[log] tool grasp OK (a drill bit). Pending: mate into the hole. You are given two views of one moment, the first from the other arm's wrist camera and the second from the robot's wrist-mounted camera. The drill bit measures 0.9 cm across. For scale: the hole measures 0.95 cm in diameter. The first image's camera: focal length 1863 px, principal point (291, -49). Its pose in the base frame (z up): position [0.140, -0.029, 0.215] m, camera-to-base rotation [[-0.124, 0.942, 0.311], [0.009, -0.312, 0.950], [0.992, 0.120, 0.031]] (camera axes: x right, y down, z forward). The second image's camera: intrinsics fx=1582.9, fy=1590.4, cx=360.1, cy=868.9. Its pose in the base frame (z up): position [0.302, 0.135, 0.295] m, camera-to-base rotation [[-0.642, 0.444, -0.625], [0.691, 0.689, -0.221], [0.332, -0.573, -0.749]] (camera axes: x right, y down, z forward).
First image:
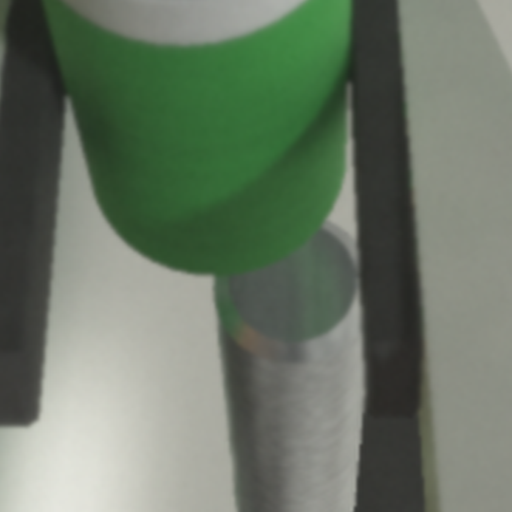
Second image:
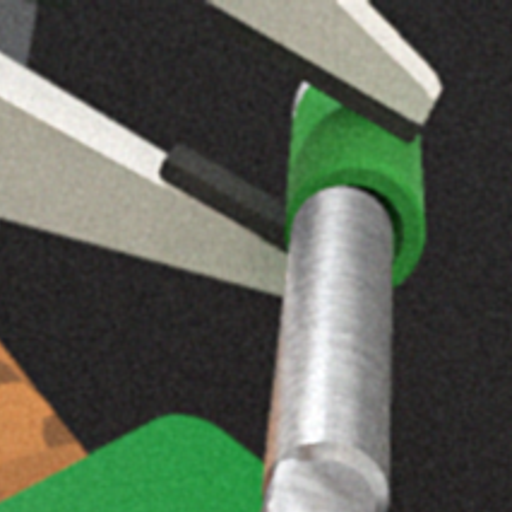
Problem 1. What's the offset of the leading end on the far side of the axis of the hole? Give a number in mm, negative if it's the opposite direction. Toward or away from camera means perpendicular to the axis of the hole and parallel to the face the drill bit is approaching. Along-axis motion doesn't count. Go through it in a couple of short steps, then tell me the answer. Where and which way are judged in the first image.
The first image: leading end at (293, 280), hole at (218, 157)
The second image: leading end at (342, 233), hole at (354, 234)
Let g be the gap along the axis, d the offset away from the first image's camera, and s the offset to the right in the first image
s ≈ 3.5 mm
In the first image it looks 7.3 mm out along the axis: 0.43 g - 0.9 d + 0.04 s = 7.3
In the second image it looks -0.1 mm out along the axis: 0.41 g + 0.44 d - 0.8 s = -0.1
Solving: g = 10.0 mm, d = -3.2 mm
=> -3.2
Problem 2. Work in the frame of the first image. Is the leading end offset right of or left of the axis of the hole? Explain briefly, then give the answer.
Leading end at (293, 280), hole at (218, 157)
Gap along the axis ≈ 10.0 mm
Pushed straight in, it lands at (290, 208)
Its miss has a component of 67.8 px right
Scale that way ≈ 19.36 px/mm
Offset = 67.8 / 19.36 = 3.5 mm
=> right
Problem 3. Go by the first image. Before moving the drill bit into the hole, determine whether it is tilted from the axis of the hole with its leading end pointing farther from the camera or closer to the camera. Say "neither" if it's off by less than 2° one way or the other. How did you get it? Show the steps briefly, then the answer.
Leading end at (293, 280)
30 mm back along its center line: (294, 446)
If it were straight, that would be at (299, 439)
The difference has a component of 6.9 px closer to the camera
At about 14.26 px/mm, that's 6.9 / 14.26 = 0.5 mm
Its rear end leans asin(0.5 / 30) = 1° that way, so its leading end points farther from the camera
=> neither
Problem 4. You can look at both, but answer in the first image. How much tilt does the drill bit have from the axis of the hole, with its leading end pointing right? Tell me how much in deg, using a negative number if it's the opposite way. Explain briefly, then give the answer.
Leading end at (293, 280)
30 mm back along its center line: (294, 446)
If it were straight, that would be at (299, 439)
The difference has a component of 5.8 px left
At about 14.39 px/mm, that's 5.8 / 14.39 = 0.4 mm
Its rear end leans asin(0.4 / 30) = 1° that way, so its leading end points right
=> +1
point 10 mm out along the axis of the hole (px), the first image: (226, 232)
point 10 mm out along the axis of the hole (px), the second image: (354, 283)
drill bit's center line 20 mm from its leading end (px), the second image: (335, 345)
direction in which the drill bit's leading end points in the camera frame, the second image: [0.02, -0.72, 0.69]
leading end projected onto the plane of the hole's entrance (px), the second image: (343, 186)
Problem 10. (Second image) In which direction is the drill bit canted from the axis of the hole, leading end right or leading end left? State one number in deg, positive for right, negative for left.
+1
